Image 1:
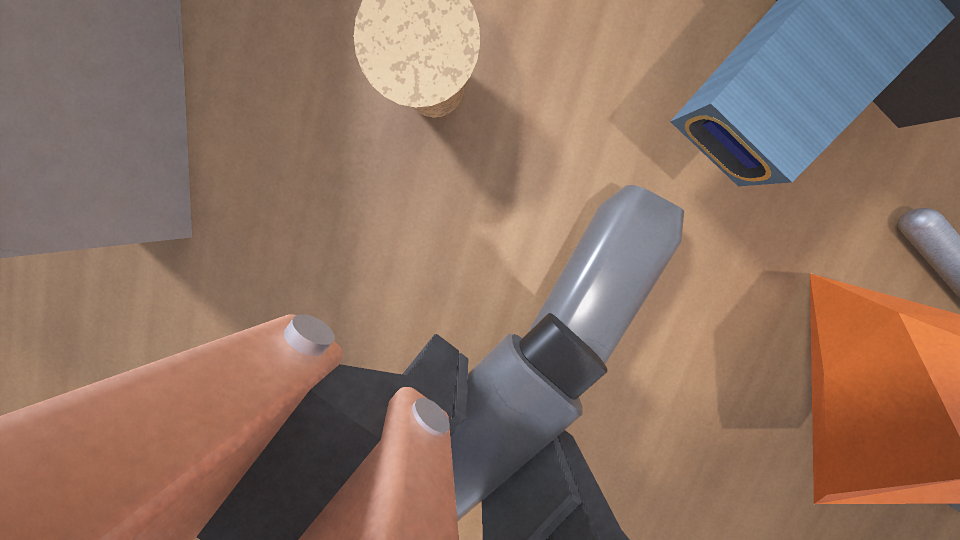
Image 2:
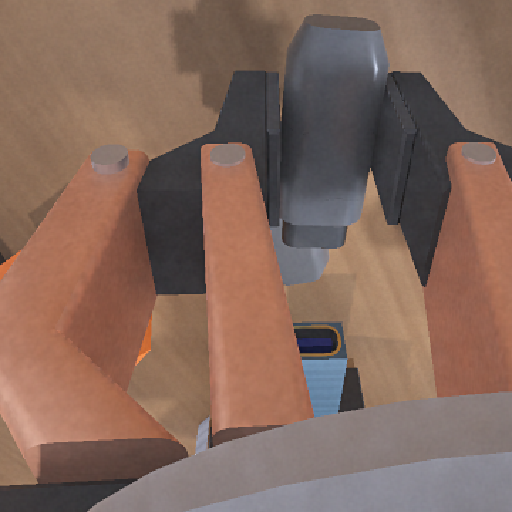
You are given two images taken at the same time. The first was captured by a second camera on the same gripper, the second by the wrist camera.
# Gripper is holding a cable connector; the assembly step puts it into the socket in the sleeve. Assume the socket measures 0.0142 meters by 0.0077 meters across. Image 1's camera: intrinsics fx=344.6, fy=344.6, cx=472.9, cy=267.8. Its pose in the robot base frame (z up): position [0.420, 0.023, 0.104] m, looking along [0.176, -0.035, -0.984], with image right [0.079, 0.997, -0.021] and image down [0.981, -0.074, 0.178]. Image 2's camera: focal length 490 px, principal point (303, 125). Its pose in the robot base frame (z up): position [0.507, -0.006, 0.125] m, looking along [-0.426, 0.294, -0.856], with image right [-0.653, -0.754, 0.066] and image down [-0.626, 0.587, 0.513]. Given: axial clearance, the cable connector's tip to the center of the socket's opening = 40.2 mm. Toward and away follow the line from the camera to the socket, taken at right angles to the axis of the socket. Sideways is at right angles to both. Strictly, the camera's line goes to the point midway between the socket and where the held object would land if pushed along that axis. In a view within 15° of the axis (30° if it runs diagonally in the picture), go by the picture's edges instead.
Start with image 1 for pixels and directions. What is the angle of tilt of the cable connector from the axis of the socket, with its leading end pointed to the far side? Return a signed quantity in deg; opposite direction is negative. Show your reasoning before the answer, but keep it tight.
If it were straight, the cable connector would be seen about 96° from end-on
It's seen about 98° from end-on
Its back end leans 98 - 96 = 2° to the far side, so its leading end points to the near side
Answer: -2
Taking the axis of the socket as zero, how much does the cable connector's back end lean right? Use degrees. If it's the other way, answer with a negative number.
-4
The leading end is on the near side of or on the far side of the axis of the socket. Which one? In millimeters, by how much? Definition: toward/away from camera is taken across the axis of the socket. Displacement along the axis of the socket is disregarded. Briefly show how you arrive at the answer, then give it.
Image 1: leading end at (578, 340), socket at (726, 149)
Image 2: leading end at (312, 237), socket at (311, 340)
Let g be the gap along the axis, d the offset away from image 1's camera, and s the offset to the right in image 1
s ≈ 3.8 mm
In image 1 it looks 35.0 mm out along the axis: 0.89 g + 0.45 d - 0.01 s = 35.0
In image 2 it looks -2.1 mm across the axis (right is positive): -0.56 d - 0.83 s = -2.1
Solving: g = 40.3 mm, d = -1.9 mm
Answer: near side, 1.9 mm
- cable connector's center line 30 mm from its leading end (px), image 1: (464, 445)
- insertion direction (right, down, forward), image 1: [0.64, -0.75, -0.15]
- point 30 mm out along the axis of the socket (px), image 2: (320, 259)
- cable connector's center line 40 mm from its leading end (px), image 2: (336, 65)
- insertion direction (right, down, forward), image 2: [-0.06, 0.86, 0.51]
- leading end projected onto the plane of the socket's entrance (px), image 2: (302, 351)
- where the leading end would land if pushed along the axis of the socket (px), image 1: (752, 157)
